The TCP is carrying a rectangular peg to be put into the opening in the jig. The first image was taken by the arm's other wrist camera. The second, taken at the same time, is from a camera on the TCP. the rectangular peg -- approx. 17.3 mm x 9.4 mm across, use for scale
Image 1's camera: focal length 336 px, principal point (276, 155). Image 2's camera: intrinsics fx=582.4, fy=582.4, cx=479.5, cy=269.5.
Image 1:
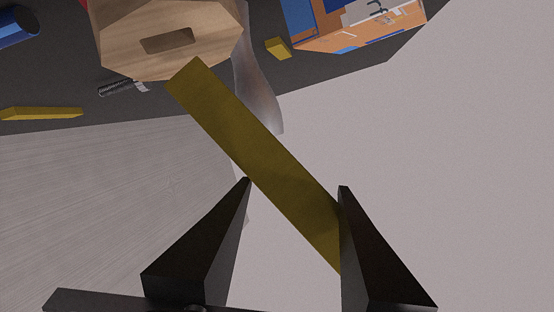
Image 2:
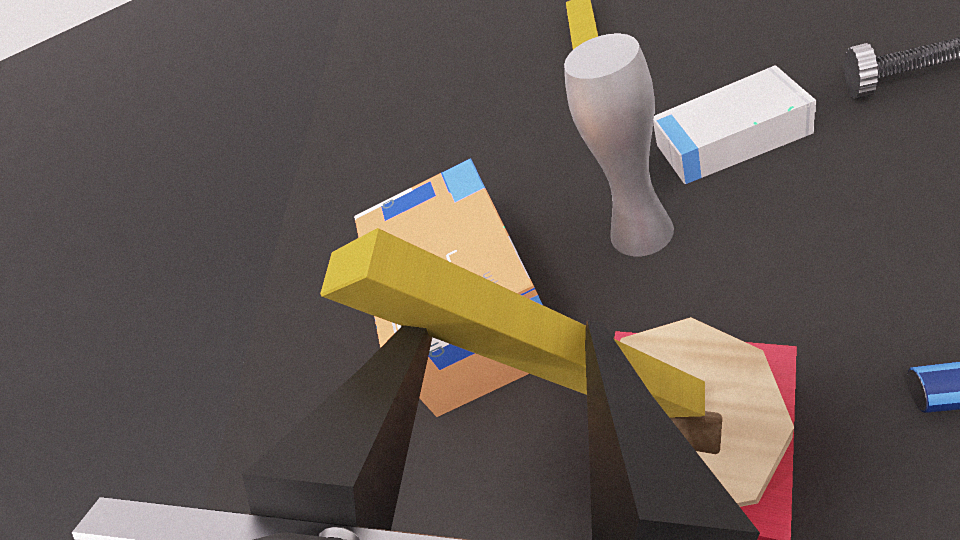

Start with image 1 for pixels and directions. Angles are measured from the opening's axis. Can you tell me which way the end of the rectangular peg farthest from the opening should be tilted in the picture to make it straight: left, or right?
Left
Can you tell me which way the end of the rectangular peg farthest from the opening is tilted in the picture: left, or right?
Right
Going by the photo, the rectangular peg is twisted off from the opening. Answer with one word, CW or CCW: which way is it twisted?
CCW
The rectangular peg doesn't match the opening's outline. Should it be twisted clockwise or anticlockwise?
clockwise
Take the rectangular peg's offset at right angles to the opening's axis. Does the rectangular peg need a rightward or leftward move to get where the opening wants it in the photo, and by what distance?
Leftward, 1.7 mm
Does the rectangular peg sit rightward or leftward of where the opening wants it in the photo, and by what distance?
Rightward, 1.7 mm
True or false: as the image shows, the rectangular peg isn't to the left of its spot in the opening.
True
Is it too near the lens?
No
